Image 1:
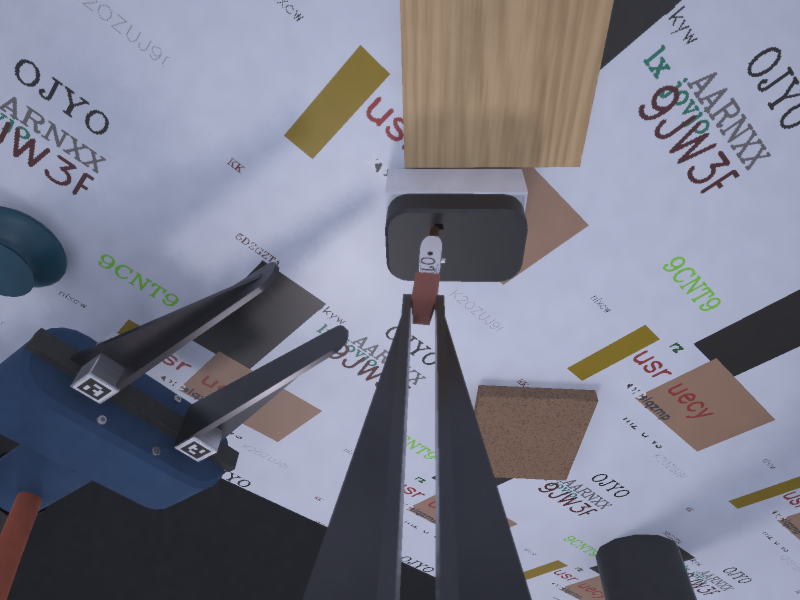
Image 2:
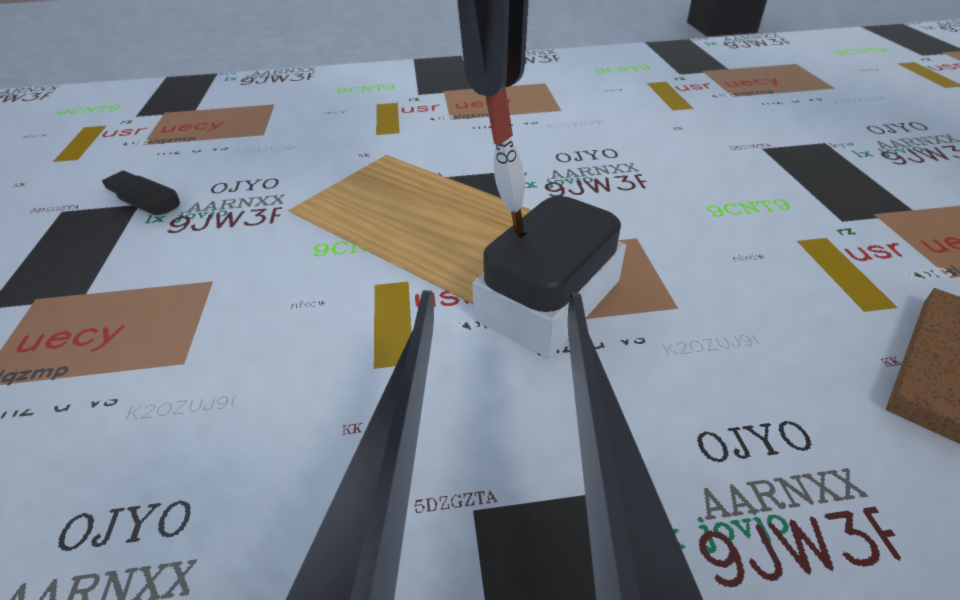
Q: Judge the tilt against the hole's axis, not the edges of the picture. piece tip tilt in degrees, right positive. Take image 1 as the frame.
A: 4
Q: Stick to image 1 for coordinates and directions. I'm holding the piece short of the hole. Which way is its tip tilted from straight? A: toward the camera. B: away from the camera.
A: B
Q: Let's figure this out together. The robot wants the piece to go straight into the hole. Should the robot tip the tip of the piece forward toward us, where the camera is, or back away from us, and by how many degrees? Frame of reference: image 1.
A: Forward toward us, 9 degrees.
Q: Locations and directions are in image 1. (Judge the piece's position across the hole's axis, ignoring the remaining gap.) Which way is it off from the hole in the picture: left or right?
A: Left
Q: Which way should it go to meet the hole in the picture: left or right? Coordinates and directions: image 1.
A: Right
